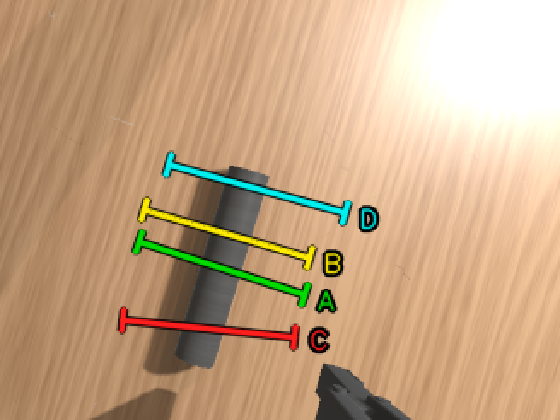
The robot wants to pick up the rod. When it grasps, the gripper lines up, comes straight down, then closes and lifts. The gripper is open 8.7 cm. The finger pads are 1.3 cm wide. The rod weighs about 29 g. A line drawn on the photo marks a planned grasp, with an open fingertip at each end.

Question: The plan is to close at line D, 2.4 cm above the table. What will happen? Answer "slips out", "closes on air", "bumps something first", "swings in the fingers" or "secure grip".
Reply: closes on air
